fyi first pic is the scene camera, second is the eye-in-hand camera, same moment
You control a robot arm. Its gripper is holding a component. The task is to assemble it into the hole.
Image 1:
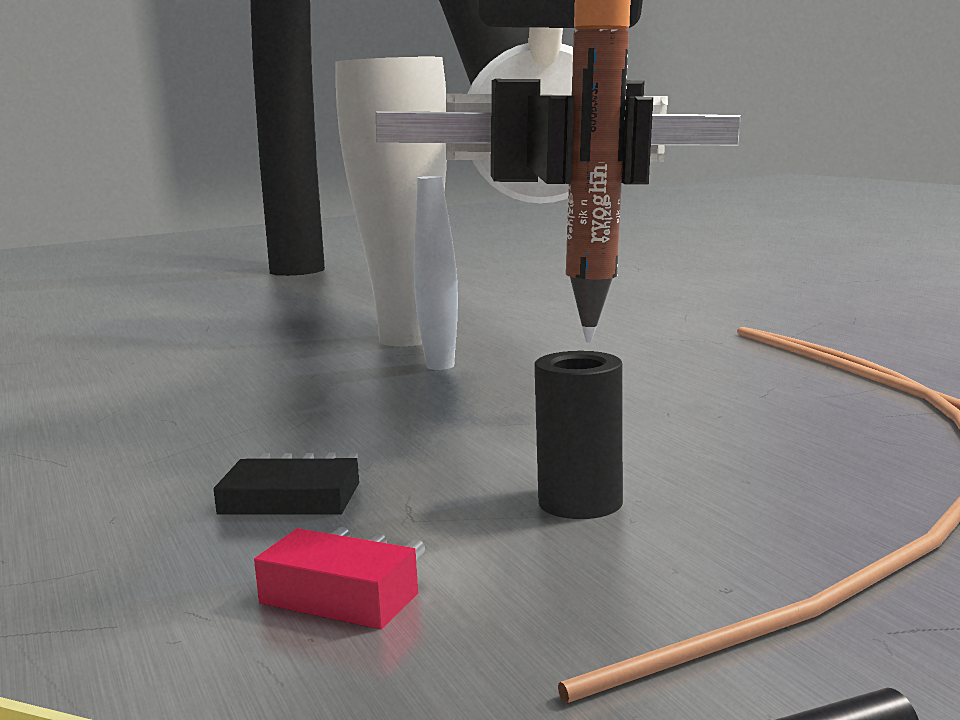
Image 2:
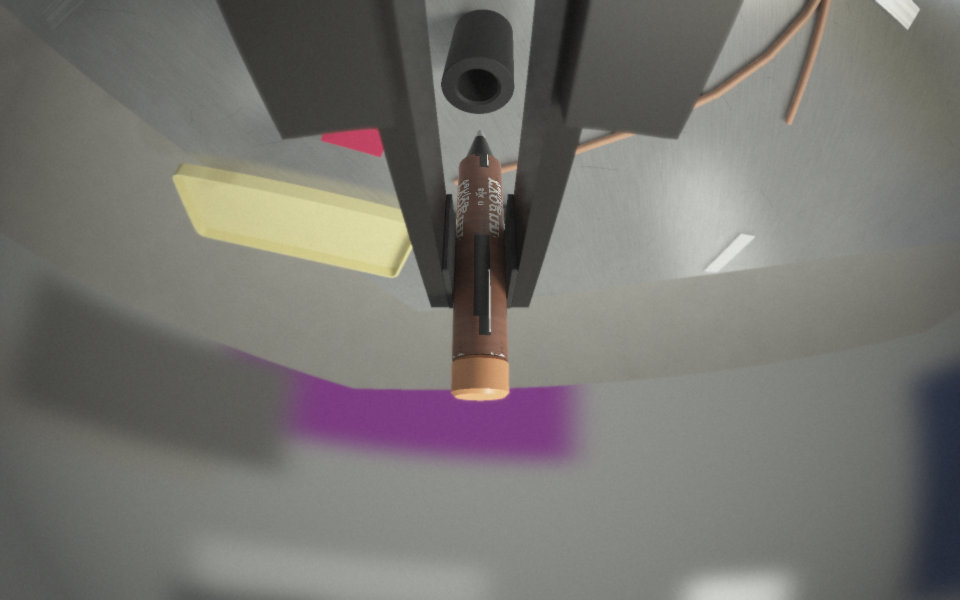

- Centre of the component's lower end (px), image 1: [588, 342]
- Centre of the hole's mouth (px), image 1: [578, 361]
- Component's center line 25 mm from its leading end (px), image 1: [592, 256]
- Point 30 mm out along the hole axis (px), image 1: [576, 264]
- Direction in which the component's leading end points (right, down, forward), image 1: [-0.01, 0.97, 0.26]
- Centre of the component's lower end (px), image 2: [479, 131]
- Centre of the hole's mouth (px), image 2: [477, 87]
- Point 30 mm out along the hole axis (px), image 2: [471, 139]
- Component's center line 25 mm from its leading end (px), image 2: [479, 179]
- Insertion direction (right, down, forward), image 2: [0.05, -0.92, 0.39]
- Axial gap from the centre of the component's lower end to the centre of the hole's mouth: 9.6 mm
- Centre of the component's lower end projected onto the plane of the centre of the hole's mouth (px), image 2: [481, 116]
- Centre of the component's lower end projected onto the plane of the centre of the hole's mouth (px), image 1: [589, 373]

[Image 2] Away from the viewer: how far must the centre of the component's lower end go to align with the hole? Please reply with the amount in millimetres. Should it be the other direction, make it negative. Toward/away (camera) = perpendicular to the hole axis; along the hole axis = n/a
-13.9

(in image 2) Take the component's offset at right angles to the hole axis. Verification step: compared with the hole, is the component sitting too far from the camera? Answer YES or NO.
YES

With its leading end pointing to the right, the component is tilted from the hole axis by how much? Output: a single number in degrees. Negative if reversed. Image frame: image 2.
-3.0

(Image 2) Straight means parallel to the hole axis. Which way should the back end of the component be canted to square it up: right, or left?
It should be canted left.

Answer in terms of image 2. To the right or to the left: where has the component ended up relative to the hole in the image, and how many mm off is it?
To the right, 2.4 mm

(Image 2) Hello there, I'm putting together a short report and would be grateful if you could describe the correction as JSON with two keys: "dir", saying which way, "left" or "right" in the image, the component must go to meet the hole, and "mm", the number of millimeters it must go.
{"dir": "left", "mm": 2.4}

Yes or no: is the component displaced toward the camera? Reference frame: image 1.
Yes
